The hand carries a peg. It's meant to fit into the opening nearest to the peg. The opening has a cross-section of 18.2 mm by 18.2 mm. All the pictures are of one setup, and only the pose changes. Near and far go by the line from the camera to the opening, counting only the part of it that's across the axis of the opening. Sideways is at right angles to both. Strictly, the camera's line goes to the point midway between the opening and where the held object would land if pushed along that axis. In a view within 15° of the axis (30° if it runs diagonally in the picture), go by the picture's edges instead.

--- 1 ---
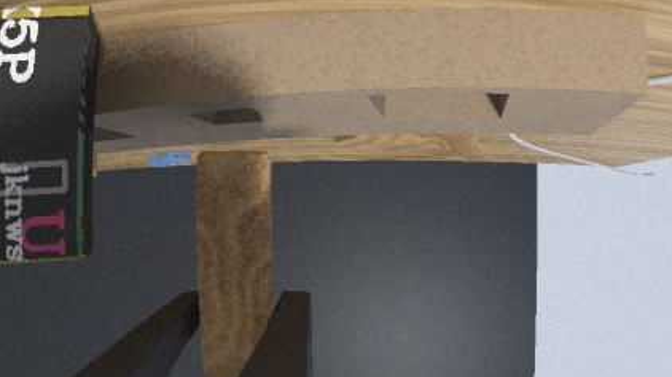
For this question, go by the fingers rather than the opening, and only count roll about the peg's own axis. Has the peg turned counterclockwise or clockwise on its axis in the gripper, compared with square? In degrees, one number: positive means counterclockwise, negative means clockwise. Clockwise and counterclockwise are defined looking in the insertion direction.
-16
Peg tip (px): [236, 154]
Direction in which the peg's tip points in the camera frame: [0.00, -0.99, -0.12]

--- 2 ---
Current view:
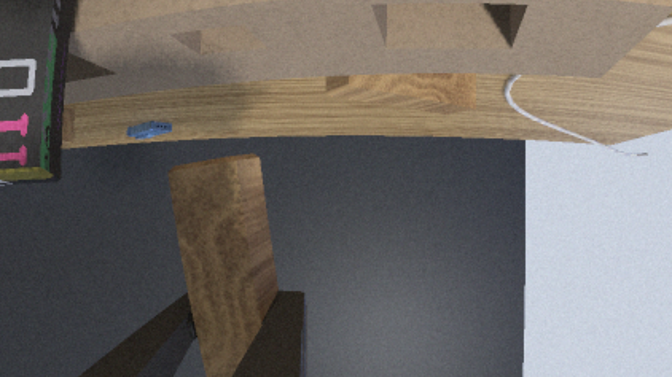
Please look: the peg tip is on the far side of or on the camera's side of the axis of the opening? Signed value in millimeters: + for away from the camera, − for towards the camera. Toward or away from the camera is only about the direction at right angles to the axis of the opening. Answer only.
-0.2
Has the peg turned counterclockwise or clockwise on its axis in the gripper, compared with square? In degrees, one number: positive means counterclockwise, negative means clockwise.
0
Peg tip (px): [214, 159]
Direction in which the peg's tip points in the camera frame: [-0.09, -0.96, -0.26]

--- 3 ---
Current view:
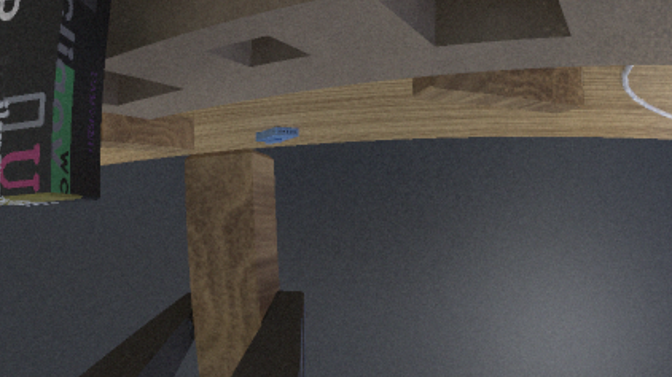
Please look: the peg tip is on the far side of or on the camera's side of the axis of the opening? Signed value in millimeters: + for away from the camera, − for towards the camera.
+5.9
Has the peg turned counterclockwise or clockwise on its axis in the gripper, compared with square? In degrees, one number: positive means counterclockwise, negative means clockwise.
0
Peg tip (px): [230, 154]
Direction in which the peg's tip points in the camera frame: [-0.04, -0.99, -0.12]

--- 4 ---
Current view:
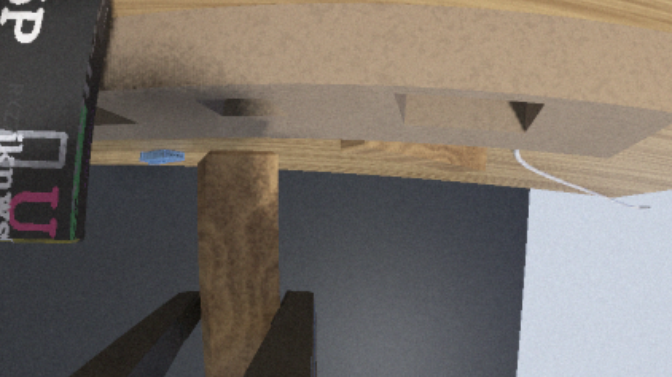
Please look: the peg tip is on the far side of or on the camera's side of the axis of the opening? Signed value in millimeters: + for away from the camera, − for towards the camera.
-1.6
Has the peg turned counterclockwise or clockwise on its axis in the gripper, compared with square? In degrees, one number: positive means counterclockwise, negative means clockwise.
-31
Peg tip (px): [236, 154]
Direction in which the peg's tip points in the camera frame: [0.00, -0.99, -0.12]

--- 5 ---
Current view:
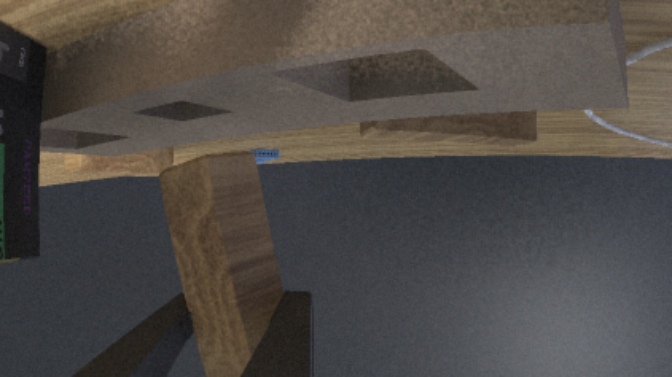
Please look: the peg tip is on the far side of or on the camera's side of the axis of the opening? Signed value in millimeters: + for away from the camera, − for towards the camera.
-3.3
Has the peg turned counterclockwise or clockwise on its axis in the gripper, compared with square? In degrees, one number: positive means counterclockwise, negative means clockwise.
+21
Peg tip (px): [205, 159]
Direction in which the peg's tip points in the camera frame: [-0.18, -0.96, -0.19]

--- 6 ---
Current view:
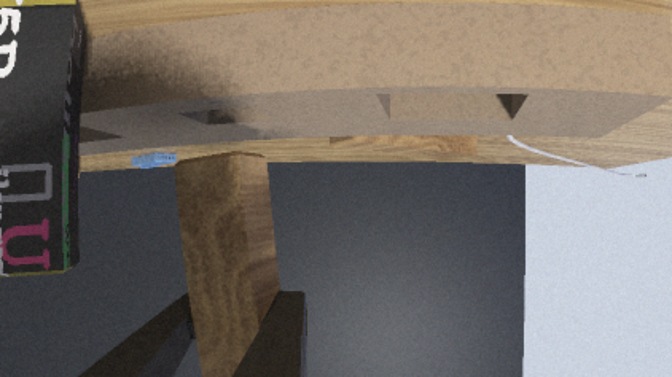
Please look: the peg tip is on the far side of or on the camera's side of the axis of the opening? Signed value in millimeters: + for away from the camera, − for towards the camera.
-2.6
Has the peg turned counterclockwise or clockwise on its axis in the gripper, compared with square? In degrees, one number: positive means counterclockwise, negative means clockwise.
+4
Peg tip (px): [221, 156]
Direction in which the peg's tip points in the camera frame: [-0.08, -0.98, -0.17]

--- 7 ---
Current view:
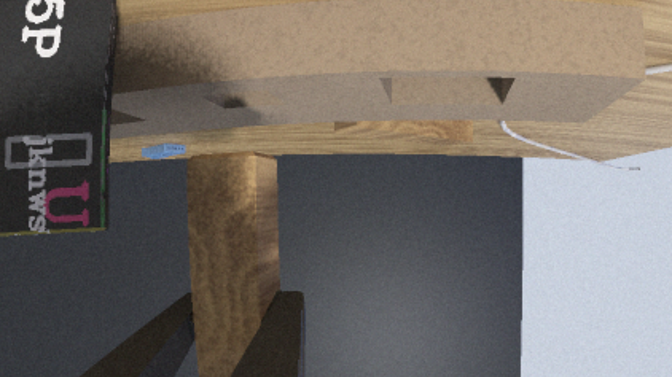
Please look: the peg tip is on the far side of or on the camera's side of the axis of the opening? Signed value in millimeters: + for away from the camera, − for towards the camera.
-17.1
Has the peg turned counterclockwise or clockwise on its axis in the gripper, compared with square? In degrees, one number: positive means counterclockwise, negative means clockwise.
0
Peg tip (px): [233, 155]
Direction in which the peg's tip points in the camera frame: [0.00, -0.99, -0.16]

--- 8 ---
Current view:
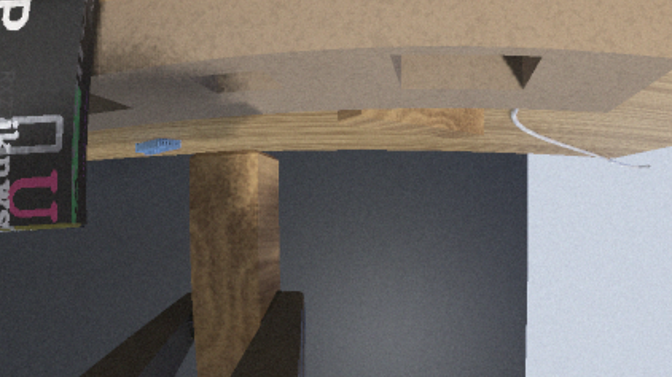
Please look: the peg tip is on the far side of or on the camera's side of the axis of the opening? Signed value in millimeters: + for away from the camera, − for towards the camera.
0.0
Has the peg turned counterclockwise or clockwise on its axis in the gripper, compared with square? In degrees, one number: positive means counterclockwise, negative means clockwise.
0
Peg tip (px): [236, 154]
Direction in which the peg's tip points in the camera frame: [0.00, -0.99, -0.12]
